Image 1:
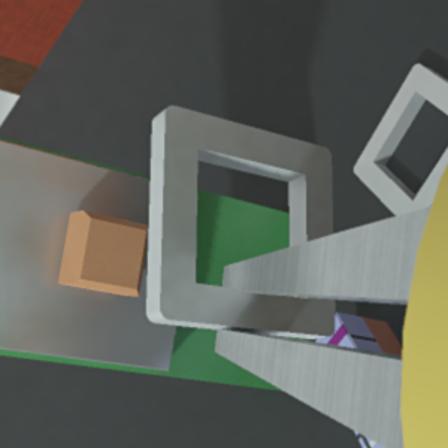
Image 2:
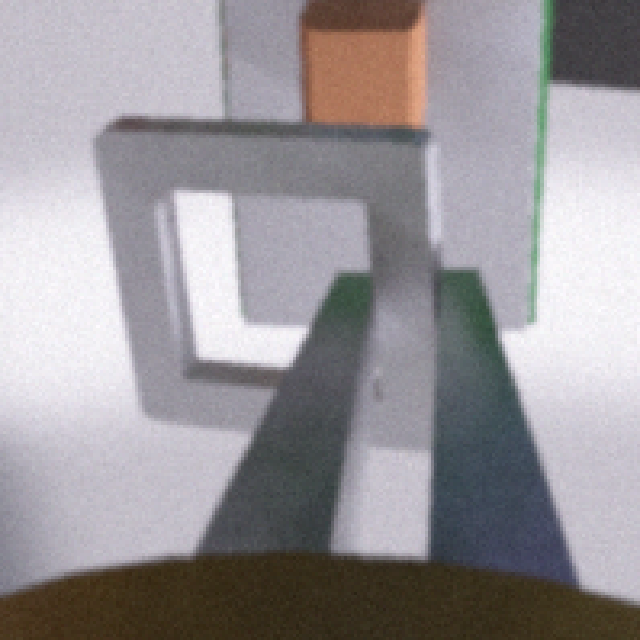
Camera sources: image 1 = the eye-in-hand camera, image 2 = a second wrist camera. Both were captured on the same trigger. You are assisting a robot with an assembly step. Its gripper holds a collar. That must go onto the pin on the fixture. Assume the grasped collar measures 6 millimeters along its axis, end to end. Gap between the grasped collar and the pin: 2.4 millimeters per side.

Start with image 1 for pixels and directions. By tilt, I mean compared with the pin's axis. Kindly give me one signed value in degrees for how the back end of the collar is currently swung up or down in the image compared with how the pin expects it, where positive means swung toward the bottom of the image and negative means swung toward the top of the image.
-10°

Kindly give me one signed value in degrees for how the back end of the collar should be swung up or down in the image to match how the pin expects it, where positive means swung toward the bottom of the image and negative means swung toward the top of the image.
+10°

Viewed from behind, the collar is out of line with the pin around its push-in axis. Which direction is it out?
Counterclockwise

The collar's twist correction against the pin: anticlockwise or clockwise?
The twist correction is clockwise.

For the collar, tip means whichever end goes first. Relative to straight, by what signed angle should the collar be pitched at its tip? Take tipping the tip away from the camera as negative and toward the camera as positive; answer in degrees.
-5°
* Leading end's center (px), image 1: (238, 231)
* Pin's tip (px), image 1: (114, 254)
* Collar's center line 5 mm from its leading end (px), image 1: (252, 225)
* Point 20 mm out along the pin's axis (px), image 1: (141, 253)
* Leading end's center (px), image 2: (282, 276)
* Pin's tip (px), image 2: (359, 79)
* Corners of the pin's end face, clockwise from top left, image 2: (308, 31), (409, 32), (409, 126), (311, 125)
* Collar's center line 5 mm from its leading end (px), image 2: (268, 295)
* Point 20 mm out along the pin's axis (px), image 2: (349, 122)
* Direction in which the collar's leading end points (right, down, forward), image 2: [0.18, -0.34, 0.92]
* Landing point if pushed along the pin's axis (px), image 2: (338, 81)
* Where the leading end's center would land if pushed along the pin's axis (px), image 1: (115, 241)
